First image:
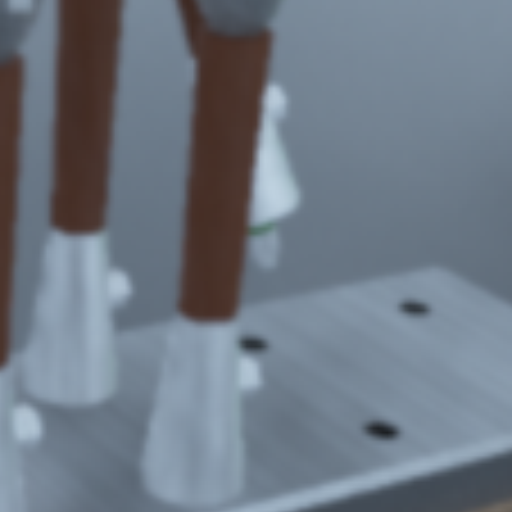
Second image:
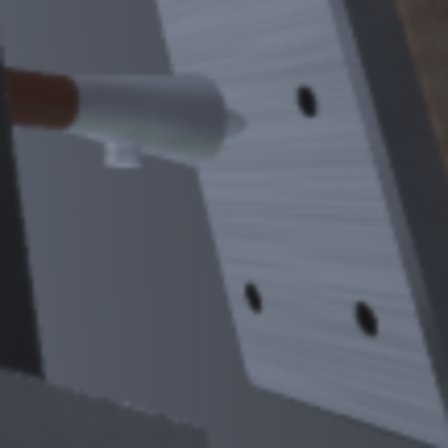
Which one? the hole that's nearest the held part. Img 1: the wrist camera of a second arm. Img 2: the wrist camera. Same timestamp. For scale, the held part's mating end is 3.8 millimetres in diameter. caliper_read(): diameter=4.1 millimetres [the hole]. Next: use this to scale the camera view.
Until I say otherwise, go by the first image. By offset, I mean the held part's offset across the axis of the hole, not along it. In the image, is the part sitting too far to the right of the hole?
Yes
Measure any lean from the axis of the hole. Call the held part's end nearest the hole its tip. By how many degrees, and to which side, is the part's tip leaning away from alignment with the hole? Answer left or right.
19 degrees, right
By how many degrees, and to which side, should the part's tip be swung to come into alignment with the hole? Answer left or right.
19 degrees, left
